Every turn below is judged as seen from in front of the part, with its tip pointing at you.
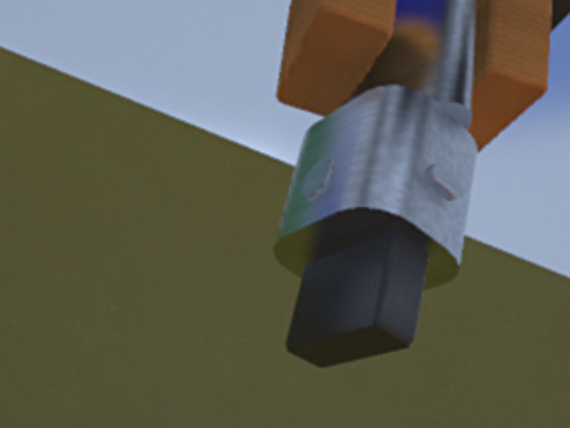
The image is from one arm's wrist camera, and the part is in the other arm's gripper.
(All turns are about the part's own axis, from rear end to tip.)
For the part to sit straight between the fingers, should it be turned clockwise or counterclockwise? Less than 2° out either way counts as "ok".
counterclockwise
